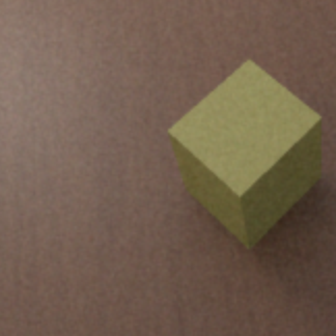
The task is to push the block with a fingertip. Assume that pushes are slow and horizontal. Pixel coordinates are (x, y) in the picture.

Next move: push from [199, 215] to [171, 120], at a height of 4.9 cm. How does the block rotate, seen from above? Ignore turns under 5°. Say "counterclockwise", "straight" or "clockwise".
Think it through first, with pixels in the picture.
In the picture, it goes mostly up.
The center of mass is at [249, 155]. Projected to the push's height, it's at [246, 131].
The push's line passes left of the center of mass.
Pushing up, left of the center of mass, turns it clockwise.
Answer: clockwise
